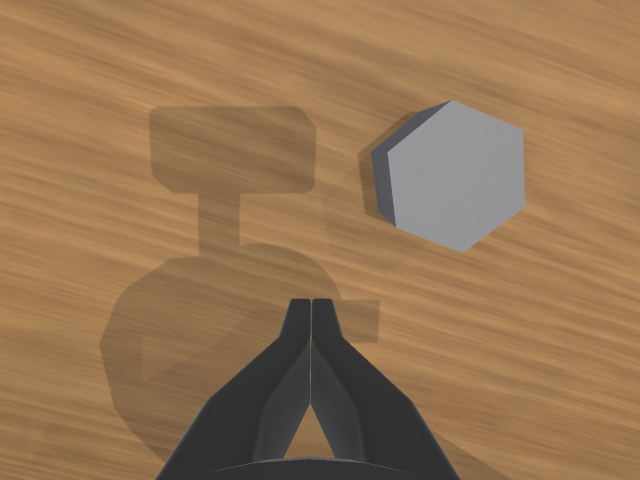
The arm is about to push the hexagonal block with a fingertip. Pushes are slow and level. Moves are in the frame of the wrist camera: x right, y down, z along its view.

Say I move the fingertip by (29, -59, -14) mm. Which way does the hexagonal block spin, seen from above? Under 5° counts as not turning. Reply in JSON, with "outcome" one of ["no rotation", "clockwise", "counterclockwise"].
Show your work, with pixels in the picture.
The push goes from (311, 330) to (406, 143).
In the picture, it goes mostly up.
The center of mass is at (439, 176). Projected to the push's height, it's at (452, 179).
The push's line passes left of the center of mass.
Pushing up, left of the center of mass, turns it clockwise.
Answer: {"outcome": "clockwise"}
